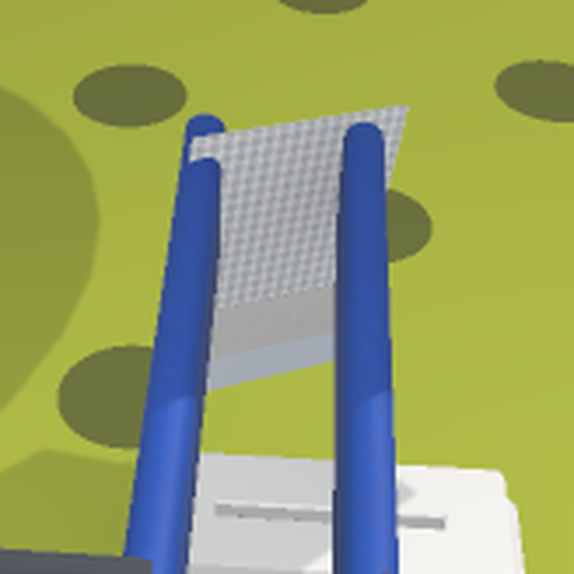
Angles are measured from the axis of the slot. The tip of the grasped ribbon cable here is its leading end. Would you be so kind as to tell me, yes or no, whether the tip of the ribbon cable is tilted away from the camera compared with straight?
No
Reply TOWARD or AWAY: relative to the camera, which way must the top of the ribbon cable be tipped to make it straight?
TOWARD
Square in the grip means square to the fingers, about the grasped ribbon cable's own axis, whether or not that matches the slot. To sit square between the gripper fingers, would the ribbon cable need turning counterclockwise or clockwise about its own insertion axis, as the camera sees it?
Clockwise
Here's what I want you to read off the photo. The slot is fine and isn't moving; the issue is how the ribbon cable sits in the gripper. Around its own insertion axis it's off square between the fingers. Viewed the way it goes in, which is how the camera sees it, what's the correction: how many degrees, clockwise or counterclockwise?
30 degrees clockwise
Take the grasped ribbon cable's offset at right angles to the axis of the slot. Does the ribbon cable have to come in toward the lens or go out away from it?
in
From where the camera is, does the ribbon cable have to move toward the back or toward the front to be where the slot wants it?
front
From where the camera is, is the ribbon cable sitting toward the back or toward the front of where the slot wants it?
back
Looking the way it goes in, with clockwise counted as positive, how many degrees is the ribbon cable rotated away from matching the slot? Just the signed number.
-30
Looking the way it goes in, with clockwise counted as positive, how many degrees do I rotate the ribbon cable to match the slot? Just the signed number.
+30
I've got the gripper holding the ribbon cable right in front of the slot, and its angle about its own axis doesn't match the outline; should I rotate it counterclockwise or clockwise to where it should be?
Rotate it 30° clockwise.
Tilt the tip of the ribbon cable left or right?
Right
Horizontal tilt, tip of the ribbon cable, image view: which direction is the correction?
Right
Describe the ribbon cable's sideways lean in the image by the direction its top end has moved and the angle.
Right, 6°
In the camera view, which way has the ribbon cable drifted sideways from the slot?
To the left
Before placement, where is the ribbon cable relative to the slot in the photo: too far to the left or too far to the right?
It's too far to the left.
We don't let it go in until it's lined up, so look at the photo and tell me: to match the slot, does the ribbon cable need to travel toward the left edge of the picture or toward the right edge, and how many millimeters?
Toward the right edge, 8 mm
